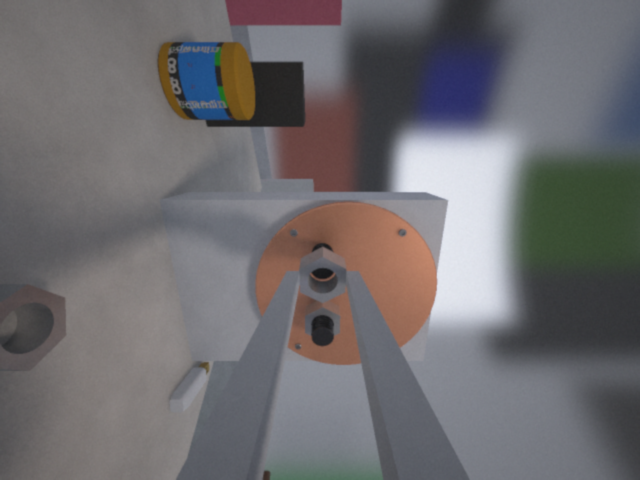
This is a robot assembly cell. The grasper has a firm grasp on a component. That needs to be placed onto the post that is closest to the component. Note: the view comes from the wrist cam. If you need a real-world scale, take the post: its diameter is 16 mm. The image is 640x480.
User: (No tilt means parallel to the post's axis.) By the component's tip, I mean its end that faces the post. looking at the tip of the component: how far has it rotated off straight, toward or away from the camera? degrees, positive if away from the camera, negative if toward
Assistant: -5°
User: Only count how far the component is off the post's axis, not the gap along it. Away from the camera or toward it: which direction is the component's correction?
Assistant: Away from the camera.
